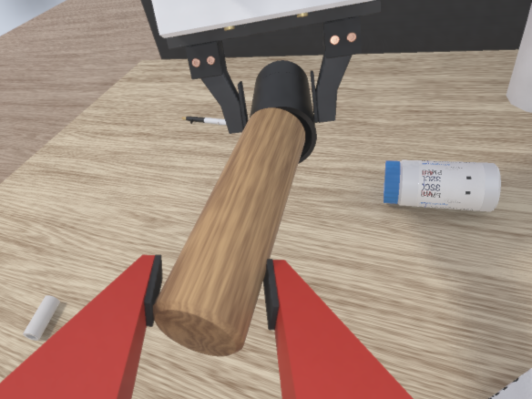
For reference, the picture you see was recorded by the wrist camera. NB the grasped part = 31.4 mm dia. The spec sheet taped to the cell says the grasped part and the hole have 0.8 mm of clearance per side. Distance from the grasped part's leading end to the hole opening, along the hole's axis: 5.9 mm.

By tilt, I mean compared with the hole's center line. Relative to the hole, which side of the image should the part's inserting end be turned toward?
Left

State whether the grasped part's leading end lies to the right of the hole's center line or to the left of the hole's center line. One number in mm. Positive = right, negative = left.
-2.9

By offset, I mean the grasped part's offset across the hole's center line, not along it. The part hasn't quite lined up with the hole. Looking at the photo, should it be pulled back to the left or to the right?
It should be pulled back to the right.

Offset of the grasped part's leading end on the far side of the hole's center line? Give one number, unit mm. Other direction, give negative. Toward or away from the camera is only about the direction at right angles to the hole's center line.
-7.2

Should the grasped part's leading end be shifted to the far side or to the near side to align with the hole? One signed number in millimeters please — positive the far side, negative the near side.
7.2

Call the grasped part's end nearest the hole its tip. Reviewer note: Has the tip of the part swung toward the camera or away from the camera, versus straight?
The tip has swung 7° toward the camera.

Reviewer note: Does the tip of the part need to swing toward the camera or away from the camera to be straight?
The tip needs to swing 7° away from the camera.

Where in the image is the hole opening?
(281, 138)

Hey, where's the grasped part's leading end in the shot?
(276, 132)

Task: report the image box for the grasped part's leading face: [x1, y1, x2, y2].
[250, 109, 302, 152]

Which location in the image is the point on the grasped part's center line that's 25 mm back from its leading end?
(264, 161)

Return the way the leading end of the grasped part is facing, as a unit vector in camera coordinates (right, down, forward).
[0.30, -0.65, 0.69]

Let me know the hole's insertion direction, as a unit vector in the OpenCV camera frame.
[0.10, -0.57, 0.81]

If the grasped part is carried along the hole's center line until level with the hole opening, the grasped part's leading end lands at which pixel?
(276, 127)
